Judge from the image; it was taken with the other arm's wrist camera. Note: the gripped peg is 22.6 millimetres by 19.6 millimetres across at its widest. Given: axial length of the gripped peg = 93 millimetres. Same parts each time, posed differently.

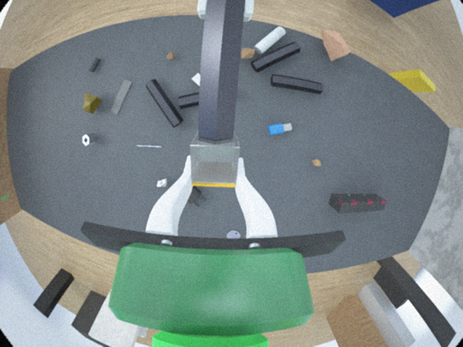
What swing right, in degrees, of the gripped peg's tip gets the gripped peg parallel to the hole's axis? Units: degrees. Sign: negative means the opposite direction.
0

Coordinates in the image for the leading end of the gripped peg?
[216, 135]

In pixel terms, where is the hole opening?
[215, 137]

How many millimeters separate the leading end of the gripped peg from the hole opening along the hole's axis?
1.2 mm

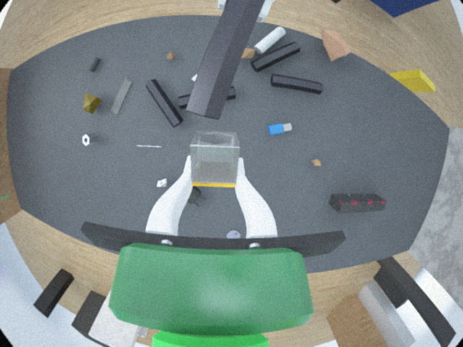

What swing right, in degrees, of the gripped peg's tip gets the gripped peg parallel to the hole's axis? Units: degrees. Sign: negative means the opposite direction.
15

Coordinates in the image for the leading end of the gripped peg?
[201, 114]

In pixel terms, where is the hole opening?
[215, 137]

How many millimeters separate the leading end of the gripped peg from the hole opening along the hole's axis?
12.9 mm

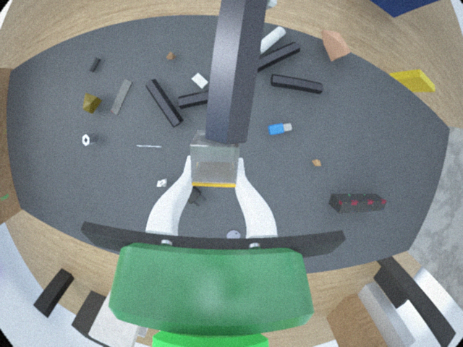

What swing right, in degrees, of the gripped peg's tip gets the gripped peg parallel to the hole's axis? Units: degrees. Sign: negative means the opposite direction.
3

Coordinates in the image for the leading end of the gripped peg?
[225, 137]

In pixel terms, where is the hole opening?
[215, 137]

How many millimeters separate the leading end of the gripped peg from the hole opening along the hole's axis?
5.2 mm

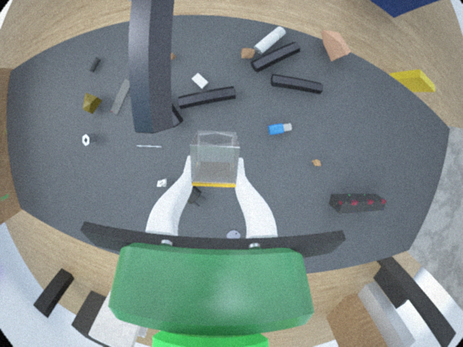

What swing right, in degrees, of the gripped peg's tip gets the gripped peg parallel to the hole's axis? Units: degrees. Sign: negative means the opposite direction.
-2

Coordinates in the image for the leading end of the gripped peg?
[154, 127]

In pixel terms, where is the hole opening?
[215, 137]

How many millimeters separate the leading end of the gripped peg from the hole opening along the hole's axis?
9.2 mm

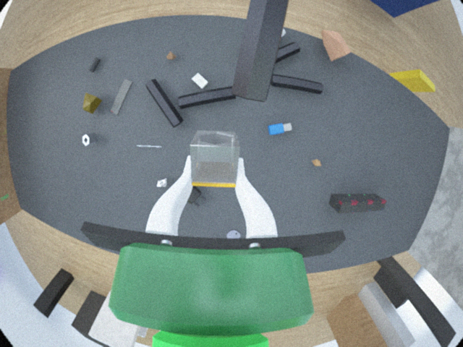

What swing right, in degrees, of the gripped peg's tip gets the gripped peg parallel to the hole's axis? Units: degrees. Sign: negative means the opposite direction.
6

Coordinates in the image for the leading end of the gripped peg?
[249, 97]

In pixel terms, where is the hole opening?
[215, 137]

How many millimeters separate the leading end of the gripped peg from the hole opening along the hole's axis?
24.6 mm

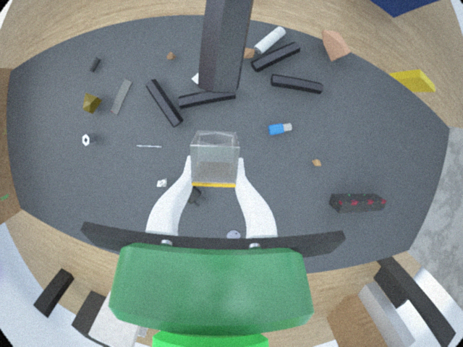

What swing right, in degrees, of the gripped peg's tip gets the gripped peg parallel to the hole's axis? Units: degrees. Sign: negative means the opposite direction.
2

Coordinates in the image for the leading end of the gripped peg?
[218, 87]

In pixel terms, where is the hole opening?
[215, 137]

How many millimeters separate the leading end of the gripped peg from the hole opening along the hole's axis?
29.4 mm

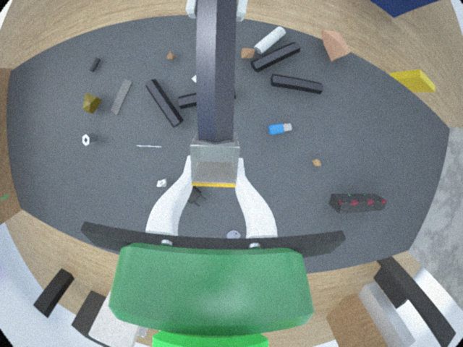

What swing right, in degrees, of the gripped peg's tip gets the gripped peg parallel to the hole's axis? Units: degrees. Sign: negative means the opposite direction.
-3

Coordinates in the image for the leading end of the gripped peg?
[215, 136]

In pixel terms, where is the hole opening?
[215, 137]

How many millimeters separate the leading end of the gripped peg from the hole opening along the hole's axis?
0.8 mm

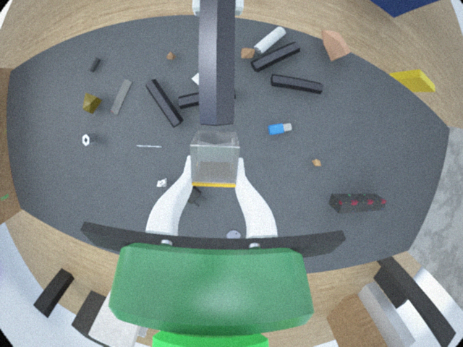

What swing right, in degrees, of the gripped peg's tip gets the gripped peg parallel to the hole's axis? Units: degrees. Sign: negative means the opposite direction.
-4

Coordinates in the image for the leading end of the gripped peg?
[217, 122]

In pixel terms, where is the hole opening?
[215, 137]

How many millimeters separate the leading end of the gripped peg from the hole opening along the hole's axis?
7.8 mm
